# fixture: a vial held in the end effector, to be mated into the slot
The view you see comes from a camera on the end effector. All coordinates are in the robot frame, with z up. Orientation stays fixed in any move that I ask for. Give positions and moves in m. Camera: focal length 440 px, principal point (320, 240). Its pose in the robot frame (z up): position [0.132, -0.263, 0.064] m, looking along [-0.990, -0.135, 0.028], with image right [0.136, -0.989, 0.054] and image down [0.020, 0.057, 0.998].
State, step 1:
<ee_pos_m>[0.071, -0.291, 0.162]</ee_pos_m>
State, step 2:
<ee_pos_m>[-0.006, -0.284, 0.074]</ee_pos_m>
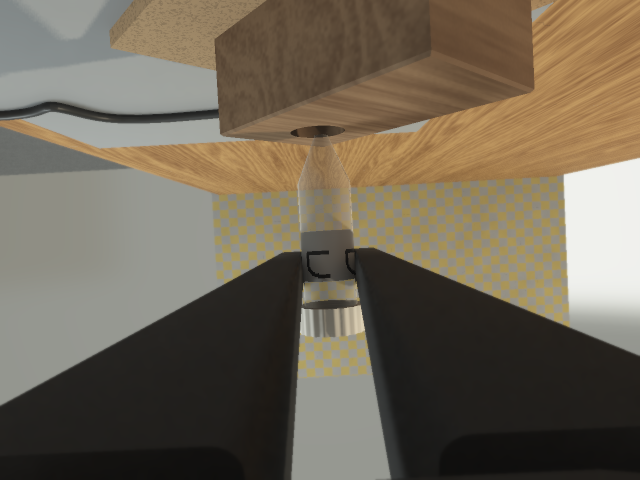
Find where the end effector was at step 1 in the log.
[0.071, -0.291, 0.162]
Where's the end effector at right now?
[-0.006, -0.284, 0.074]
